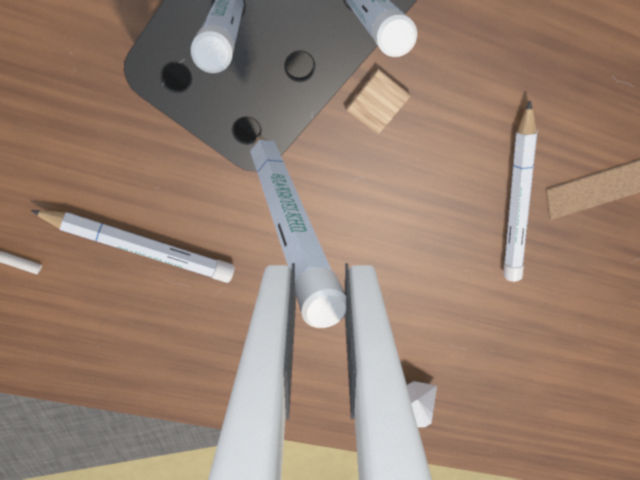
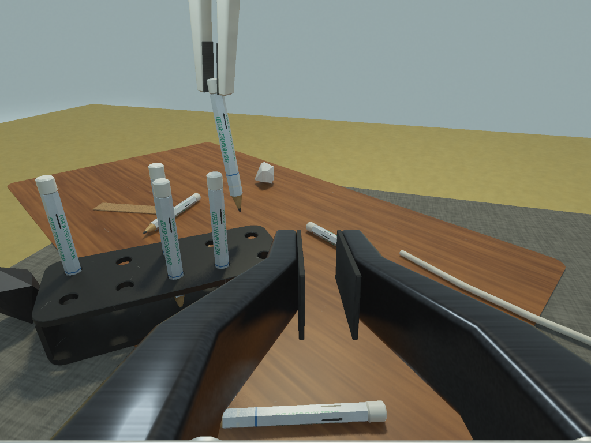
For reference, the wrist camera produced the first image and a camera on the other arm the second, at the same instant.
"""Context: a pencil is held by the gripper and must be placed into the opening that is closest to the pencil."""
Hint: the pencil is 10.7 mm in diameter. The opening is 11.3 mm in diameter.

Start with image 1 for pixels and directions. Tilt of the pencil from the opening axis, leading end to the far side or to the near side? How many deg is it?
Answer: 1° to the far side

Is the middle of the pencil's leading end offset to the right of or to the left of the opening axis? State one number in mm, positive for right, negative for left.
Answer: 5.0

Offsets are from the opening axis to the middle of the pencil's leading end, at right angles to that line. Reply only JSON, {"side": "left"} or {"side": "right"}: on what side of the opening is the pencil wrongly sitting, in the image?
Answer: {"side": "right"}

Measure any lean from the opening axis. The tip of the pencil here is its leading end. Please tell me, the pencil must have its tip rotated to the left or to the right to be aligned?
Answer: To the right.

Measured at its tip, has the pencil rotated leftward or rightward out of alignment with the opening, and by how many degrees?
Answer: Leftward, 9°
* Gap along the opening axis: 24.4 mm
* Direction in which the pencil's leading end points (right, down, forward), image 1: [-0.23, -0.51, 0.83]
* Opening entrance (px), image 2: (251, 235)
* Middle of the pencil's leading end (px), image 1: (258, 136)

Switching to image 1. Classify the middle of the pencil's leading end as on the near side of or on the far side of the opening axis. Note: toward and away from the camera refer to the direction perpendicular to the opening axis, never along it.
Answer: Near side
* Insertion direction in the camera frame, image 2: [-0.01, 0.90, 0.44]

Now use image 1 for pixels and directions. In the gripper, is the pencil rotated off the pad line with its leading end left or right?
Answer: Left
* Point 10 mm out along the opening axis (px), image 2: (250, 225)
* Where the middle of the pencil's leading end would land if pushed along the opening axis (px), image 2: (241, 237)
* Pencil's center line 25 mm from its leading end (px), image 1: (268, 162)
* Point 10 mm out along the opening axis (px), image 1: (245, 139)
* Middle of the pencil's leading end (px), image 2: (240, 212)
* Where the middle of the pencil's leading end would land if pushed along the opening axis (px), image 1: (259, 115)
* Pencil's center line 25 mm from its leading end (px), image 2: (234, 184)
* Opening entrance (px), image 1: (246, 130)
